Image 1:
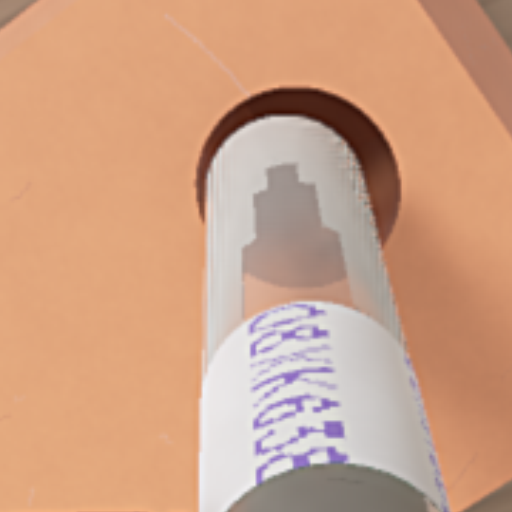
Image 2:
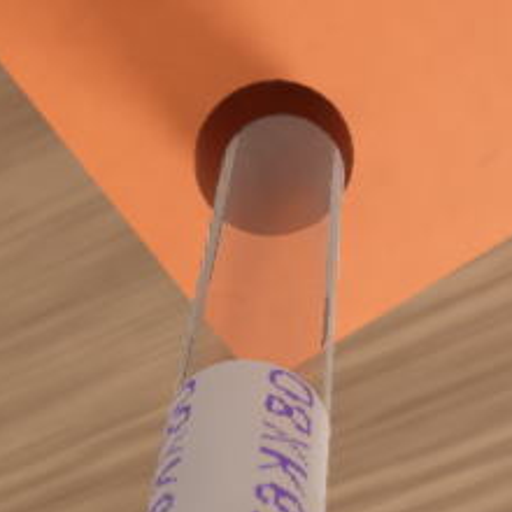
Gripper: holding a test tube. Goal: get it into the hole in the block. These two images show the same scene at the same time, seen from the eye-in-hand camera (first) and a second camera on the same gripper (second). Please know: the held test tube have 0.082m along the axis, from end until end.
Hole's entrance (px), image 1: (298, 190)
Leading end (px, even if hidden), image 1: (285, 192)
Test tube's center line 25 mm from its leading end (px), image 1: (298, 307)
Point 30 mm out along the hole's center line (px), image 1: (268, 337)
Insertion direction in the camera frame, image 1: [0.01, -0.48, 0.88]
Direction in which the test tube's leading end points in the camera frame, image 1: [-0.09, -0.47, 0.88]
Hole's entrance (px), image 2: (273, 161)
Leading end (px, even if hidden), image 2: (283, 172)
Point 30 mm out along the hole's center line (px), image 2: (286, 330)
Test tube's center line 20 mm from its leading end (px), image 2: (268, 281)
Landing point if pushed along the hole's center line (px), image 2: (282, 164)
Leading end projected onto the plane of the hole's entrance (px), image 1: (286, 185)

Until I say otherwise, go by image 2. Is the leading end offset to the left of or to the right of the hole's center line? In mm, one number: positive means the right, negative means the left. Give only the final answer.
0.8
